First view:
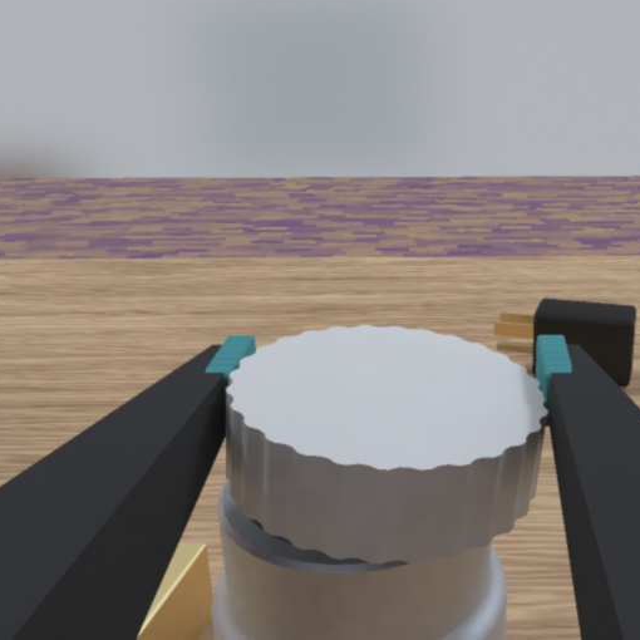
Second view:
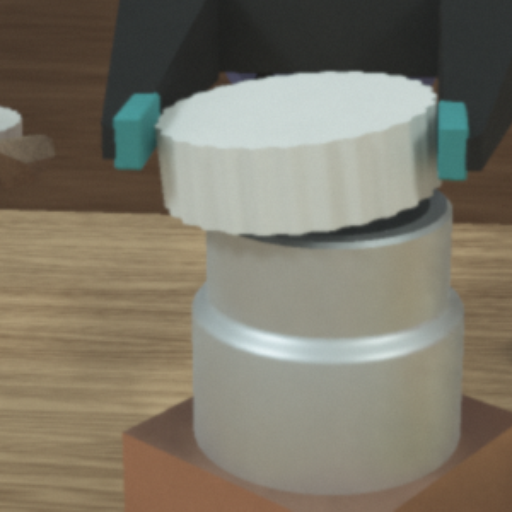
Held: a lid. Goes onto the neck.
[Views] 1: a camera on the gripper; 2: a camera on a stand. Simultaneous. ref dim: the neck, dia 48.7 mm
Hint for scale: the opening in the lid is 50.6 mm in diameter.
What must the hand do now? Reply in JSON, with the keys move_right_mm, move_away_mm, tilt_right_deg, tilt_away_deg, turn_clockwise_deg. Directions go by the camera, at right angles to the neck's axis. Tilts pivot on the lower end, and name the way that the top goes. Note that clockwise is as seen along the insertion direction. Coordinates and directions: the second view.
{"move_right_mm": 5.1, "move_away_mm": 0.0, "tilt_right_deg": 6, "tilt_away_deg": 0, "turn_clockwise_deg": 0}
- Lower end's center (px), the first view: (384, 467)
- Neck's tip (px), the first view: (356, 482)
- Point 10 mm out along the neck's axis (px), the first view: (354, 433)
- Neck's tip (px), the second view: (328, 200)
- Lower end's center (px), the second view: (303, 186)
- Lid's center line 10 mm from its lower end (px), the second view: (298, 137)
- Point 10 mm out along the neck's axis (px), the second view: (329, 151)
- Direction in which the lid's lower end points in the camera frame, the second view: [0.10, 0.96, 0.25]
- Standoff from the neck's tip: 2.9 mm
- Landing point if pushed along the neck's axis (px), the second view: (303, 200)
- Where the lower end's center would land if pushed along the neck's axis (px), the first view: (384, 481)
